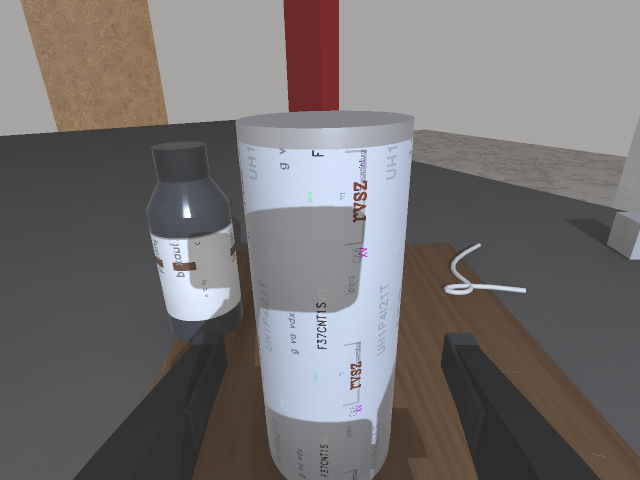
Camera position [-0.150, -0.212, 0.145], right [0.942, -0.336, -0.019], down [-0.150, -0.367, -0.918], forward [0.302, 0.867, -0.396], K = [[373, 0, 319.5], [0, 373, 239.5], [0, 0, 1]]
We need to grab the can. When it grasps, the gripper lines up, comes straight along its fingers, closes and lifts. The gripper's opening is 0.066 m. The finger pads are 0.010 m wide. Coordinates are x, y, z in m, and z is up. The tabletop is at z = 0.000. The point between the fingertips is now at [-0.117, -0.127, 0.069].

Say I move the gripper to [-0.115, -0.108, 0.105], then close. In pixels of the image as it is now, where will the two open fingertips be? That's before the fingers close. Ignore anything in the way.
[213, 219] and [422, 217]

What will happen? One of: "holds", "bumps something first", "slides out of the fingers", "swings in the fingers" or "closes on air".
holds

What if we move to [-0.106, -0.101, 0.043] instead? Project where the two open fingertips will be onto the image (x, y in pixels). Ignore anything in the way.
[254, 354] and [418, 354]

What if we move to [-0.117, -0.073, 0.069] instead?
[211, 272] and [364, 271]

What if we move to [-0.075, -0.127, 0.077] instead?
[351, 298] and [553, 298]

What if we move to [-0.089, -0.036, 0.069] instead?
[259, 232] and [380, 231]

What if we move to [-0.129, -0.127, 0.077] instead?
[178, 335] and [408, 335]

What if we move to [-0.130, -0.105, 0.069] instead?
[181, 318] and [370, 318]

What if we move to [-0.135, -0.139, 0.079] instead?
[156, 361] and [416, 362]
